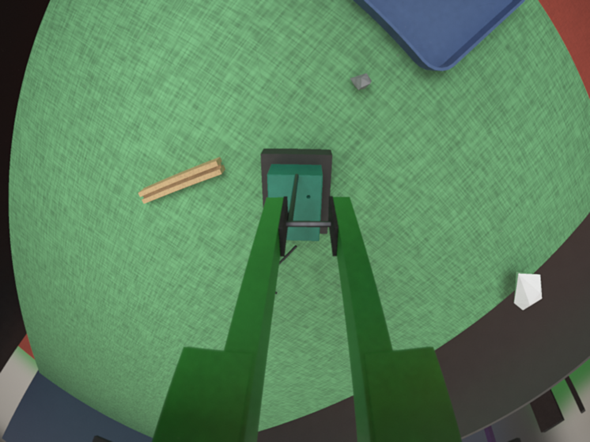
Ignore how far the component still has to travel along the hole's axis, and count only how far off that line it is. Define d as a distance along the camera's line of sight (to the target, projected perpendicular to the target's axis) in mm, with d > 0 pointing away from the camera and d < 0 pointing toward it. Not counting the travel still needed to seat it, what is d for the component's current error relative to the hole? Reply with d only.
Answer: -19
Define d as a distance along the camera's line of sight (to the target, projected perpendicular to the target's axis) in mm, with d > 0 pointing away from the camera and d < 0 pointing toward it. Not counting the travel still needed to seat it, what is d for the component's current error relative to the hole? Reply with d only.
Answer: -19
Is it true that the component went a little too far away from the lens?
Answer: No
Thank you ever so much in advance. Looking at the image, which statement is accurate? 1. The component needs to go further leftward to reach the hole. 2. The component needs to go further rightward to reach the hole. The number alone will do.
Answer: 2
